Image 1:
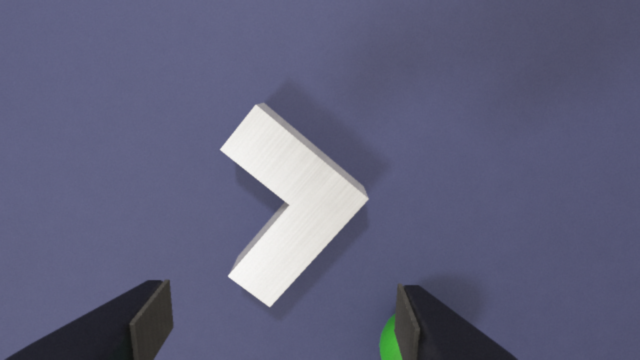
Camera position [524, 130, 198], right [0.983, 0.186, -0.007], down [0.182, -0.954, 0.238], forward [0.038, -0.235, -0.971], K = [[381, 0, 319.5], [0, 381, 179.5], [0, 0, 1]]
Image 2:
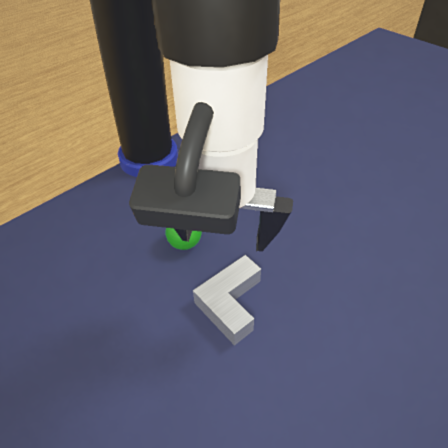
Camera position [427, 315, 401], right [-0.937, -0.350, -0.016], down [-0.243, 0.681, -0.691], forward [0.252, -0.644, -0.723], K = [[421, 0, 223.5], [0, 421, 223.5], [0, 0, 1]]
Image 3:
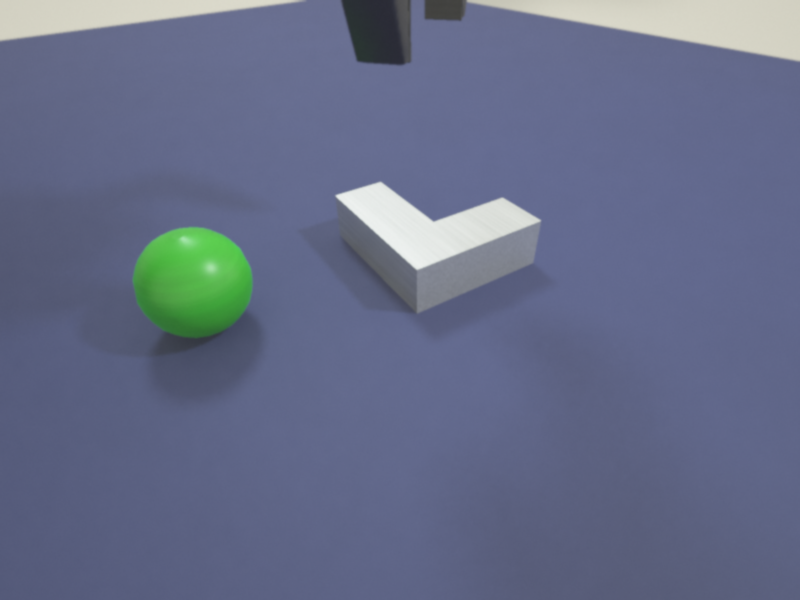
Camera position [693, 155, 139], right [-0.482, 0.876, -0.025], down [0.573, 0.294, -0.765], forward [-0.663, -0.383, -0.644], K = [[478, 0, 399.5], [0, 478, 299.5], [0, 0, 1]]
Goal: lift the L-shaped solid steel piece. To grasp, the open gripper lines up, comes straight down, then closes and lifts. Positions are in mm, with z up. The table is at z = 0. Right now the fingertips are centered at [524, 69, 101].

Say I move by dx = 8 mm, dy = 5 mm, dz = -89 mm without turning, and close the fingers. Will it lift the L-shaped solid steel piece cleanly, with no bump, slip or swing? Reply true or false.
true

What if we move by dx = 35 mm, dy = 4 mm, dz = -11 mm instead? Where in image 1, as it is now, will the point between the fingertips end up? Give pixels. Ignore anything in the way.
[398, 293]

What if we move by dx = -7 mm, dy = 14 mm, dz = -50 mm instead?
[284, 204]
